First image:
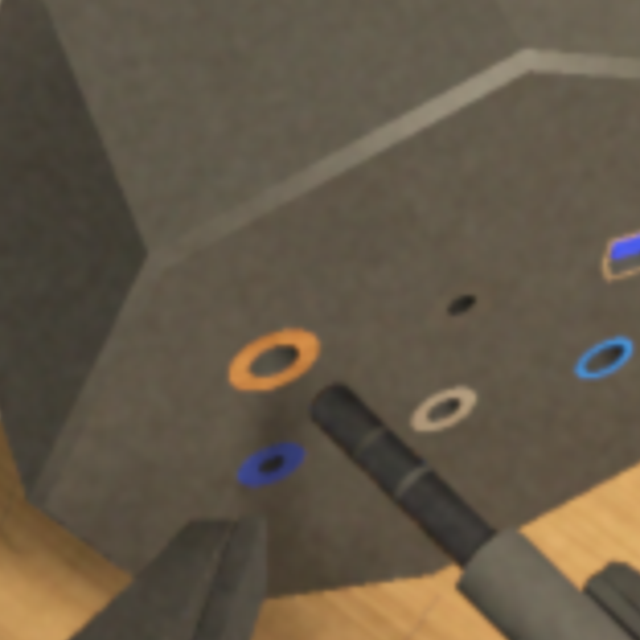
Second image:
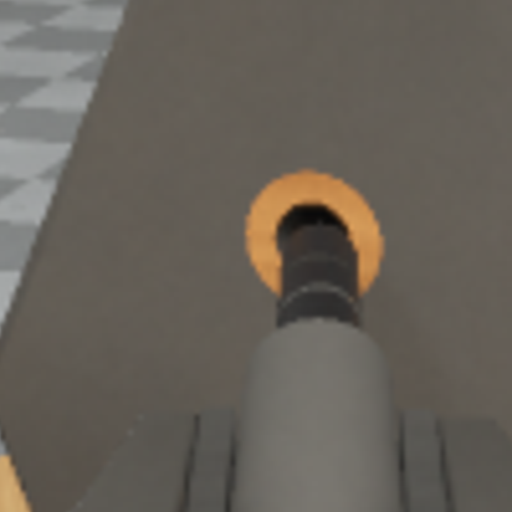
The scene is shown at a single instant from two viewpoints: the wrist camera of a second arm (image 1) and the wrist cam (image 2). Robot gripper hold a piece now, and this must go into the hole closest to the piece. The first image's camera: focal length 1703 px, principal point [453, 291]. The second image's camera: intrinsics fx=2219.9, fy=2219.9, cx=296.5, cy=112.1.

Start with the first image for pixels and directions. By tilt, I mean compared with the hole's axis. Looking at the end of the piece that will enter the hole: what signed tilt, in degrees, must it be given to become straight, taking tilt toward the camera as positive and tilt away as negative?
-5°

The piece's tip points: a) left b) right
a

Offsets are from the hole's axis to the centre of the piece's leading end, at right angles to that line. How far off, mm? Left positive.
-3.8 mm
